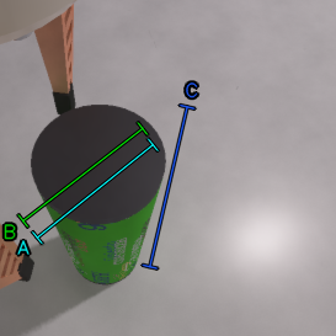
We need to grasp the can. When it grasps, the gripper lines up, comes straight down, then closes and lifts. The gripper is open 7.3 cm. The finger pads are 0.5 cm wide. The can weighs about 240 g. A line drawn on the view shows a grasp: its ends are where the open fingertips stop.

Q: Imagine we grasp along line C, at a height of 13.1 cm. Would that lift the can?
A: No
